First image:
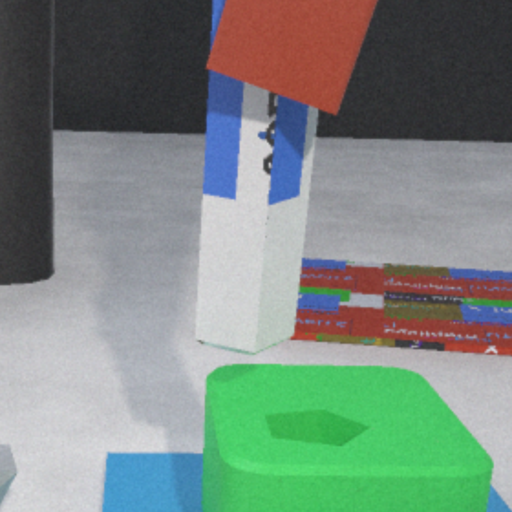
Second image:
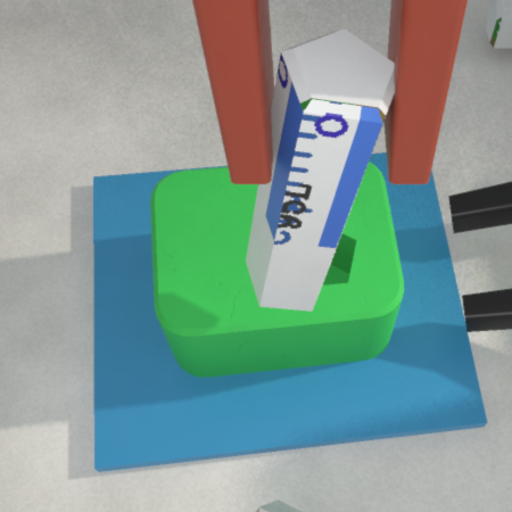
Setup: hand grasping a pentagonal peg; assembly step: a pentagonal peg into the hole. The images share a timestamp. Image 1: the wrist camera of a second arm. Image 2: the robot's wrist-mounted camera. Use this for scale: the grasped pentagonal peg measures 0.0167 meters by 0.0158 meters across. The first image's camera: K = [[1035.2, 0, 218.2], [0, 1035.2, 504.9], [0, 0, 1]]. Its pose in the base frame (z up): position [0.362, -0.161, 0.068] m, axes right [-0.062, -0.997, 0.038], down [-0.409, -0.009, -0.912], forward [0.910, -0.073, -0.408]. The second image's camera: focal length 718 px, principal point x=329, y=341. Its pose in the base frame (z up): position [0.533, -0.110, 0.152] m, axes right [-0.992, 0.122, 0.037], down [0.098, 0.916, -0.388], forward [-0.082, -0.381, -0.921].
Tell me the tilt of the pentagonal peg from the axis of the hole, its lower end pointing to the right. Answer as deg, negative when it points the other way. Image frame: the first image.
-2.0
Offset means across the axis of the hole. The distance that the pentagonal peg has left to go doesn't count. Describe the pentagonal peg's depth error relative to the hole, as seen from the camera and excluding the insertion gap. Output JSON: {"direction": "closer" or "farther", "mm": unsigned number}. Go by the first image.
{"direction": "farther", "mm": 6.6}
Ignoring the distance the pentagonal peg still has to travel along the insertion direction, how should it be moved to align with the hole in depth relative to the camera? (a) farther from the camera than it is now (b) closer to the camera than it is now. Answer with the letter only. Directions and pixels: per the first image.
b
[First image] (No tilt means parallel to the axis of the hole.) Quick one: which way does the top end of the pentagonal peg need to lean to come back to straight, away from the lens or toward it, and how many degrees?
Away from the lens, 8.8°
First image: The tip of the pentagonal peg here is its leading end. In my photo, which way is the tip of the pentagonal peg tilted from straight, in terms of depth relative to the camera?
Away from the camera
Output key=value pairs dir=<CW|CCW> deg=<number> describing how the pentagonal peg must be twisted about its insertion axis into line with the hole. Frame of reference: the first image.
dir=CCW deg=7.7
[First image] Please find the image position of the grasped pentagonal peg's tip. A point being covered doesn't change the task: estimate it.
x=240, y=337
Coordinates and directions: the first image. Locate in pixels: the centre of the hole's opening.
x=314, y=426
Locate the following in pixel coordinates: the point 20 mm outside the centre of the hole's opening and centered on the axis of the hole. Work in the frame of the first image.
x=323, y=305
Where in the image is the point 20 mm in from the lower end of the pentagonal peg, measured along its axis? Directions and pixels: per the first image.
x=249, y=217
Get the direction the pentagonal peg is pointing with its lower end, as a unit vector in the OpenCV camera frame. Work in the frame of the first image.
[-0.06, 0.84, 0.54]
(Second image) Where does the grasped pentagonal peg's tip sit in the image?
x=286, y=280
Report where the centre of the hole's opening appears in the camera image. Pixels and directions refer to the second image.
x=319, y=255
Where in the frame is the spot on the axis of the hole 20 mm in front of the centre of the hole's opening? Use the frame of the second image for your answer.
x=321, y=204
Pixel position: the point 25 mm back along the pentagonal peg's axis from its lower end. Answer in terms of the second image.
x=306, y=207
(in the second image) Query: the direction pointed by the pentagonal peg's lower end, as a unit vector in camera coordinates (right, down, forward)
[-0.19, 0.41, 0.89]
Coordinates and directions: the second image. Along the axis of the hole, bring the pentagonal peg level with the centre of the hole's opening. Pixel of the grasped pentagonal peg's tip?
x=287, y=307
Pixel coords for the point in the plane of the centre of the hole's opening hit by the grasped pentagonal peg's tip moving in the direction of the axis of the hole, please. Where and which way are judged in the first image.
x=236, y=408
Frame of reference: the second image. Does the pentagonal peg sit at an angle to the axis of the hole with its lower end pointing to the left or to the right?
left
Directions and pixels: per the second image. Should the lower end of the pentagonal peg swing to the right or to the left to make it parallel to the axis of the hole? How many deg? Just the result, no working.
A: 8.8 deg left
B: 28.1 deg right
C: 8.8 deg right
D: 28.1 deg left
C
